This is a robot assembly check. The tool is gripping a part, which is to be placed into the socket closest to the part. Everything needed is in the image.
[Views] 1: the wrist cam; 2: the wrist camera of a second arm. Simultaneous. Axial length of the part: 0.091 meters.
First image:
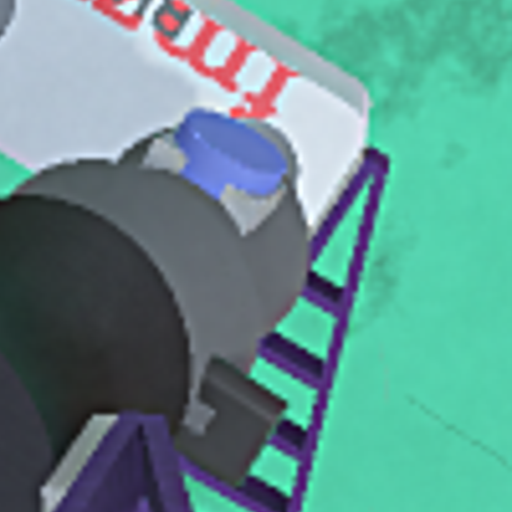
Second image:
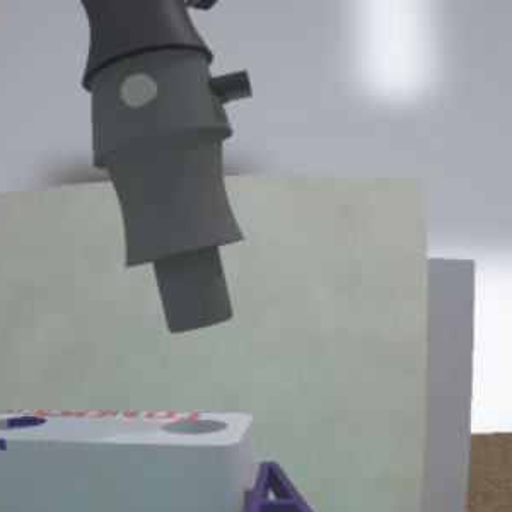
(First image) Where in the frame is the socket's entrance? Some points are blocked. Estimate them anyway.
(243, 170)

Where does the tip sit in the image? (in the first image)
(244, 208)

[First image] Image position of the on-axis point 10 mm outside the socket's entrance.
(236, 188)

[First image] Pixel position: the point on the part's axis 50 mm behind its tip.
(87, 319)

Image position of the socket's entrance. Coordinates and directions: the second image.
(194, 426)

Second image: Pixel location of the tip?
(201, 324)

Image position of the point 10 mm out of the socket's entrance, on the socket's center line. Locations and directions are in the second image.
(193, 383)

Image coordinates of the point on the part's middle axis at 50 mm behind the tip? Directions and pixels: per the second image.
(155, 113)

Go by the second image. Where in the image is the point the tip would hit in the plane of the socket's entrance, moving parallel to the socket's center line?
(203, 424)

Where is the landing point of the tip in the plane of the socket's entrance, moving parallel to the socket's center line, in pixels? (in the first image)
(261, 165)

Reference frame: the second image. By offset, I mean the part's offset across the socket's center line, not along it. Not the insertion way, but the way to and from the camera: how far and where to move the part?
1.6 mm closer to the camera

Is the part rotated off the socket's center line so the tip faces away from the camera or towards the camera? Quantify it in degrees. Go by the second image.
away, 3 degrees

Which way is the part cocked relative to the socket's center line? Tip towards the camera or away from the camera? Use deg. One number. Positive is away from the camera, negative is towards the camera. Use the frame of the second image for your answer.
3

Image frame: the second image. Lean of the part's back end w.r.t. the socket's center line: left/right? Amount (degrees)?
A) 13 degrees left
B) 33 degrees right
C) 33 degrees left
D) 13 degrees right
A

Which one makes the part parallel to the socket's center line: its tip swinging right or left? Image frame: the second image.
left

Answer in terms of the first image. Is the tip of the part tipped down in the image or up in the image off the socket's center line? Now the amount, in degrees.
down, 2 degrees

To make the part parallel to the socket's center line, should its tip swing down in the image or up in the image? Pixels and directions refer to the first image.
up

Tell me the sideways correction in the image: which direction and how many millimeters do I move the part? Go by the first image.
Left, 2.5 mm

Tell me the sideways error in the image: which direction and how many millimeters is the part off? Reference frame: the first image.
Right, 2.5 mm
